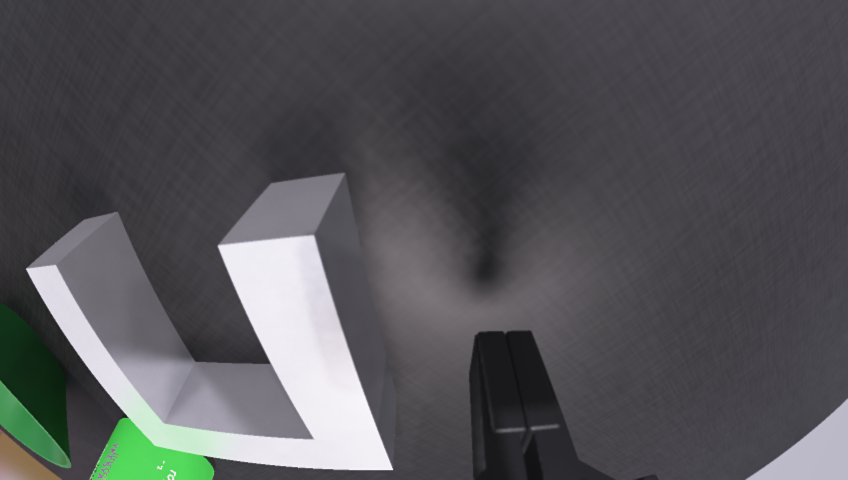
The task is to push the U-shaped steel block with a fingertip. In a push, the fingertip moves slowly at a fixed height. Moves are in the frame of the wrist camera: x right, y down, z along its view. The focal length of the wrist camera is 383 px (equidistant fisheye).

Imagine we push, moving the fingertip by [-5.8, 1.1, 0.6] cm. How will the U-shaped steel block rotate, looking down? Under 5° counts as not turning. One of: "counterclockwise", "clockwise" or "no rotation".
no rotation
